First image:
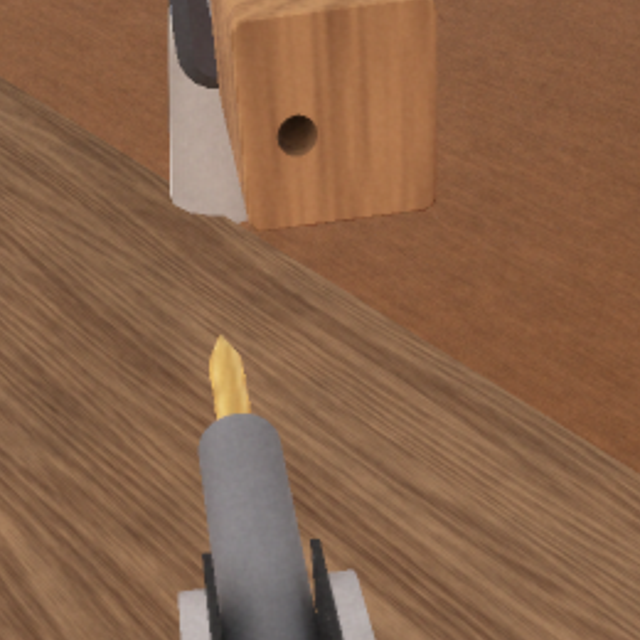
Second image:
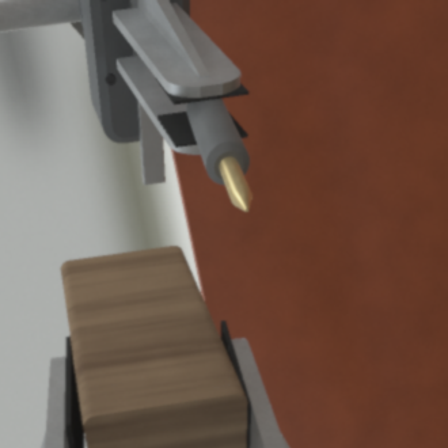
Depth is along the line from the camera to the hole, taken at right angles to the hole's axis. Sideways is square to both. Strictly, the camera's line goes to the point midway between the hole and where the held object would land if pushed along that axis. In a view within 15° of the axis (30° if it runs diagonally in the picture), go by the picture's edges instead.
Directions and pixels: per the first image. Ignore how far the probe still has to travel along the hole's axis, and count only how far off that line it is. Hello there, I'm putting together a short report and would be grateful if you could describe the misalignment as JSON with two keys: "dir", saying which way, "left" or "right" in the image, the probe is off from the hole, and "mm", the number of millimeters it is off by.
{"dir": "left", "mm": 18.7}
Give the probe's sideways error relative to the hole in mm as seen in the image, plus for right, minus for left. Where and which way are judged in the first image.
-18.7 mm
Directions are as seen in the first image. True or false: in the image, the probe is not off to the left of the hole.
False
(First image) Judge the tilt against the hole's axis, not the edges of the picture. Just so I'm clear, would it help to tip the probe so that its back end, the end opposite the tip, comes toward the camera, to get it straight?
Yes
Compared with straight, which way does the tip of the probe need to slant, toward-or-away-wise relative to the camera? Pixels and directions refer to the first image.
Away from the camera
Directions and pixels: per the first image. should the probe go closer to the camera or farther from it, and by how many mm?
closer to the camera, 27.8 mm
